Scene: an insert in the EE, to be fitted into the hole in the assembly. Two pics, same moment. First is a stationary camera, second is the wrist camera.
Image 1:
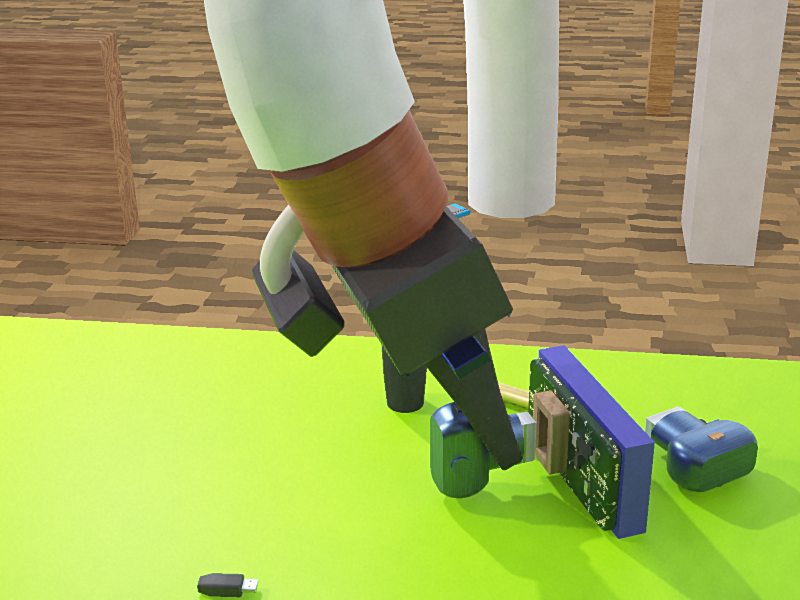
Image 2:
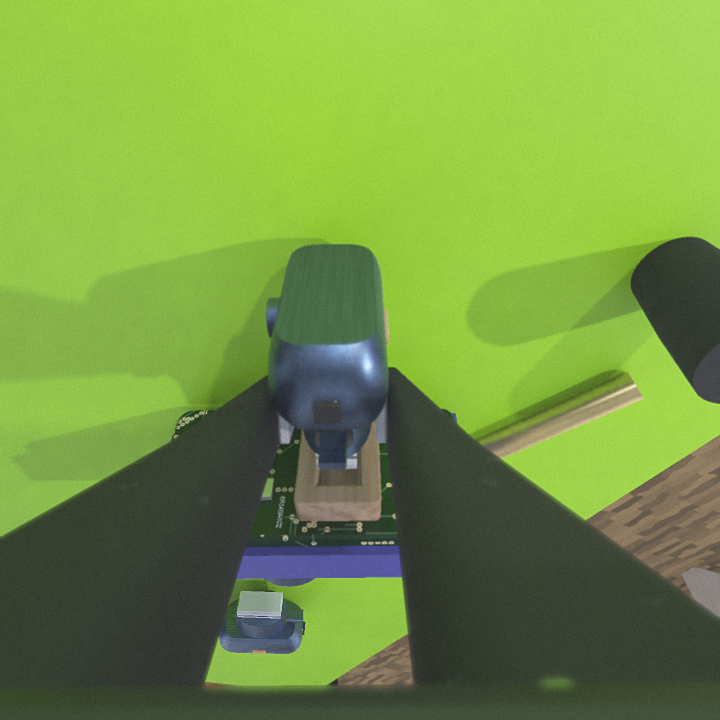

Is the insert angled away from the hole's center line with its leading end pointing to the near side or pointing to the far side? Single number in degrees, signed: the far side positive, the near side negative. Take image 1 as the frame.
0
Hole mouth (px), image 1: (541, 434)
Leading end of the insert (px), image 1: (531, 436)
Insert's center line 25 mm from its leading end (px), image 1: (487, 444)
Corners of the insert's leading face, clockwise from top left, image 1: (528, 412), (536, 422), (534, 459), (526, 448)
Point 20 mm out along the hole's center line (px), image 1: (507, 440)
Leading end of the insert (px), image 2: (338, 436)
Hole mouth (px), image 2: (339, 448)
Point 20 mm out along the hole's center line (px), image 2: (336, 405)
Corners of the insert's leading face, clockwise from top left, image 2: (323, 408), (356, 408), (355, 468), (318, 469)
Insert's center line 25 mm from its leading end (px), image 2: (334, 378)
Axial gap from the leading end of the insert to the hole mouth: 5.9 mm
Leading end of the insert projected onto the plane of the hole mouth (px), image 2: (339, 448)
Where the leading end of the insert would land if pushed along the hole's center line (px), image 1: (541, 434)
